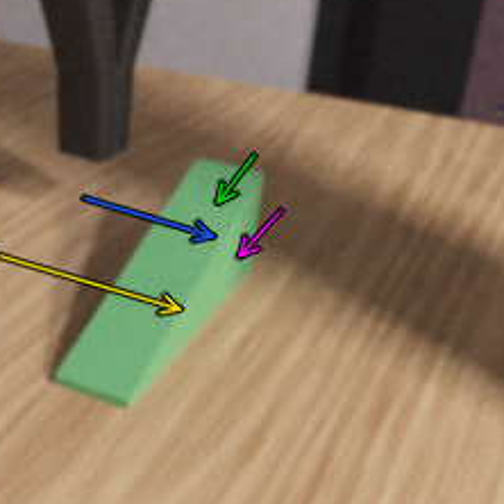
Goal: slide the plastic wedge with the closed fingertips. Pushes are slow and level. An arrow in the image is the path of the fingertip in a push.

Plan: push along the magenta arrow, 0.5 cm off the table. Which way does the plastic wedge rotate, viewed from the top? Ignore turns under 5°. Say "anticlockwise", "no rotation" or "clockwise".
no rotation
